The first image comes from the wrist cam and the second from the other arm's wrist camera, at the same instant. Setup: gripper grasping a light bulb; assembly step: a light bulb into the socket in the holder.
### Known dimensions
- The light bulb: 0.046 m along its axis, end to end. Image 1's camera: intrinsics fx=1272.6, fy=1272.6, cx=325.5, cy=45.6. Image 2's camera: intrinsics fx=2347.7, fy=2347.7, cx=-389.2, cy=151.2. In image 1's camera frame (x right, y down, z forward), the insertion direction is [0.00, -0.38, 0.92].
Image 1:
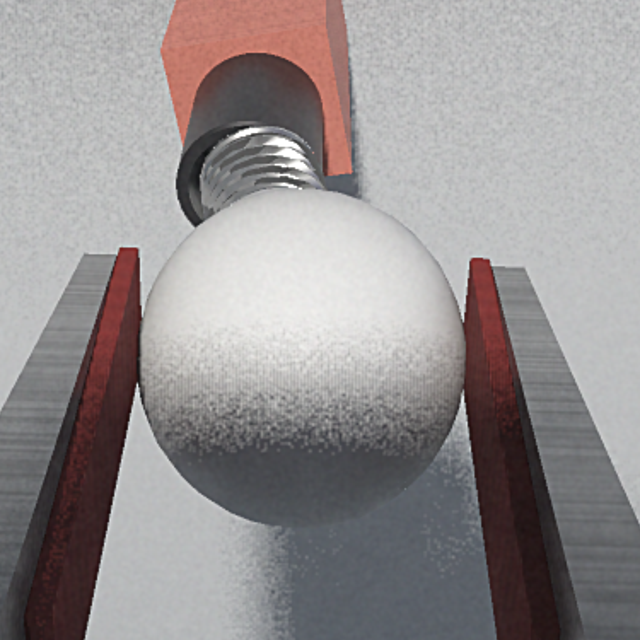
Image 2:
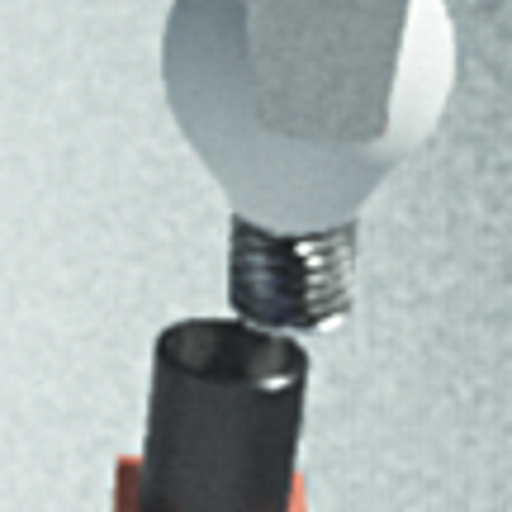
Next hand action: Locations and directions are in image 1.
Tilt the light bulb's back end 10° left, pivoting on its leading end. Shift the light bulb 1.1 mm left and 5.9 mm away from the camera. Then guide it straight in.
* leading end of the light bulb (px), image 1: x=259, y=176
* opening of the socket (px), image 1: x=248, y=188
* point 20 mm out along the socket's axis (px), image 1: x=238, y=280
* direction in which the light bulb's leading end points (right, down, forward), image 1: [-0.17, -0.42, 0.89]
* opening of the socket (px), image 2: x=231, y=348
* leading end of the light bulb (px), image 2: x=288, y=304
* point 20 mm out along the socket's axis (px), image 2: x=251, y=189
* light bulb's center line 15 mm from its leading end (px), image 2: x=295, y=191
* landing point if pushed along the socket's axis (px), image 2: x=280, y=363
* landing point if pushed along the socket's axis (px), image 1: x=262, y=146

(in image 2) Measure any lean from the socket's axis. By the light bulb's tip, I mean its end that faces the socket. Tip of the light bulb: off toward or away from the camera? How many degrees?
Away, 10°

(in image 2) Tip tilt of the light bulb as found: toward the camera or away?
As found, the tip is tilted 10° away from the camera.
